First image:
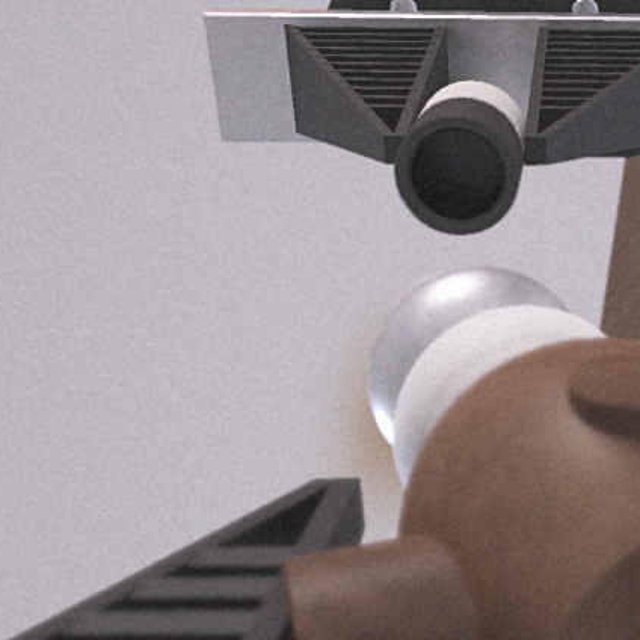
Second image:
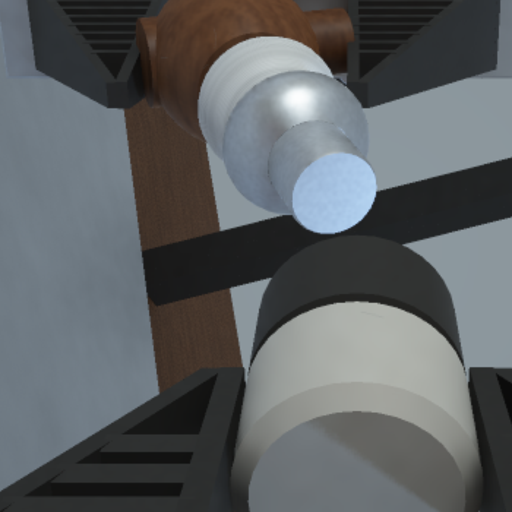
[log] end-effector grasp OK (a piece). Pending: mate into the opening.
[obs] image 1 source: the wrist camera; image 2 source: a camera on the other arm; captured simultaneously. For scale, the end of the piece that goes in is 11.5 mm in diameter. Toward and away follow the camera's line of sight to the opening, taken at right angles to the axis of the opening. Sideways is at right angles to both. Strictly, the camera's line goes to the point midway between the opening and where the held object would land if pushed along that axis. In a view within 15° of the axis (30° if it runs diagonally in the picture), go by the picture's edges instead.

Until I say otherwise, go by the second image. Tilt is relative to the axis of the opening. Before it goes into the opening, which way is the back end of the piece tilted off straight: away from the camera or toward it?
The back end is tilted 4° toward the camera.
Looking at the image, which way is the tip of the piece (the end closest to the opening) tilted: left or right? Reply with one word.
right
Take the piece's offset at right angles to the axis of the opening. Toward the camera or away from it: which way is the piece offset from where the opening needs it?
Away
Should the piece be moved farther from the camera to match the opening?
No
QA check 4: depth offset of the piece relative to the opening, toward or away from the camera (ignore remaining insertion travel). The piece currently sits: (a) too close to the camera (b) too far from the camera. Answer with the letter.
b
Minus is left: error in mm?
-2.6 mm
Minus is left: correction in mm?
2.6 mm
